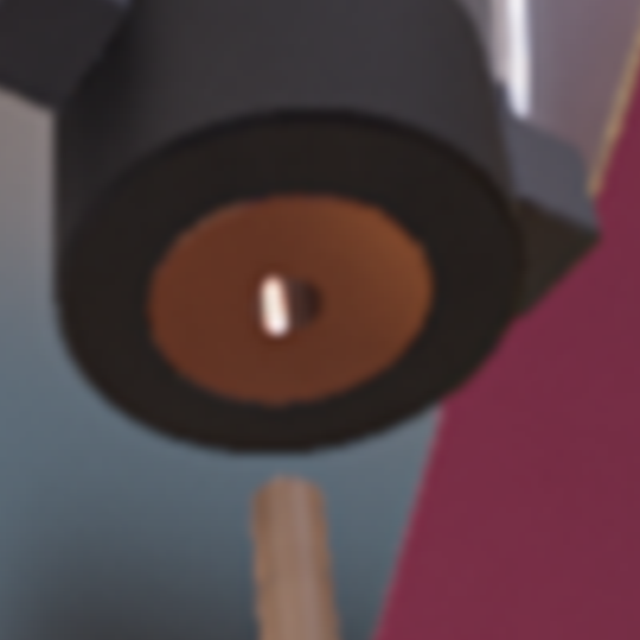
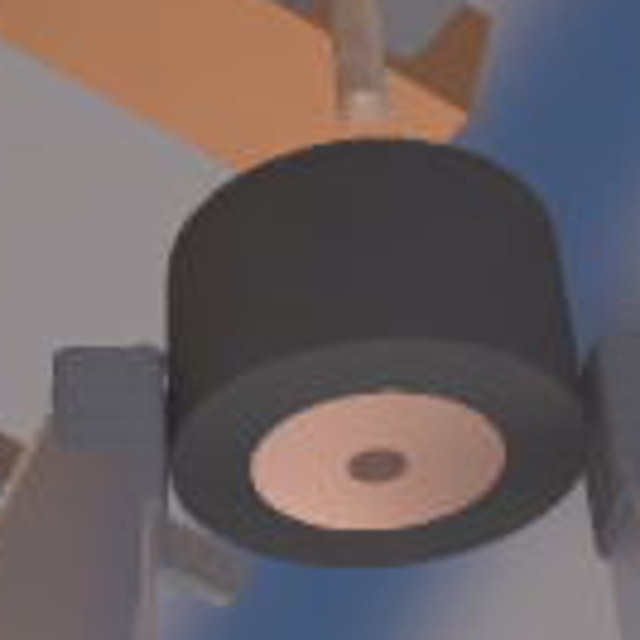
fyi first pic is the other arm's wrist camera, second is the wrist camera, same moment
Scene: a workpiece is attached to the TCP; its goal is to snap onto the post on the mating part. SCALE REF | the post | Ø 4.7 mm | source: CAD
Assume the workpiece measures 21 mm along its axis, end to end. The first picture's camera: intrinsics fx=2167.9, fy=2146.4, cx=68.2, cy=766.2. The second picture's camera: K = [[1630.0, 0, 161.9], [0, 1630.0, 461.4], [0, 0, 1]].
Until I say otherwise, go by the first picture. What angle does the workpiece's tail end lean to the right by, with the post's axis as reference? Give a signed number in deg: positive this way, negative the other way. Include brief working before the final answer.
Leading end at (288, 305)
20 mm back along its center line: (270, 125)
If it were straight, that would be at (270, 125)
The difference has a component of 0.0 px to the left
At about 12.99 px/mm, that's 0.0 / 12.99 = 0.0 mm
Its tail end leans asin(0.0 / 20) = 0° that way
Answer: 0
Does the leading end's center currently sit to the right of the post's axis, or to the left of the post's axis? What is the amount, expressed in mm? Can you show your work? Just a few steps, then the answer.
Leading end at (288, 305), post at (286, 492)
Gap along the axis ≈ 18.8 mm
Pushed straight on, it lands at (308, 498)
Its miss has a component of 21.7 px to the right
Scale that way ≈ 14.96 px/mm
Offset = 21.7 / 14.96 = 1.5 mm
Answer: right, 1.5 mm
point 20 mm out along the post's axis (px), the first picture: (266, 286)
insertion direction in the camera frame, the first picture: [0.01, 0.82, -0.57]
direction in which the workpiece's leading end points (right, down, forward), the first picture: [0.01, 0.82, -0.57]
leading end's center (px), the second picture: (359, 268)
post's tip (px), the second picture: (363, 116)
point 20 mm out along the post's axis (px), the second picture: (379, 279)
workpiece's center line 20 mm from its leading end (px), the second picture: (376, 456)
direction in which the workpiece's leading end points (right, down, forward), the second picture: [0.00, -0.84, 0.55]
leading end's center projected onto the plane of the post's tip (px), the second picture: (345, 115)
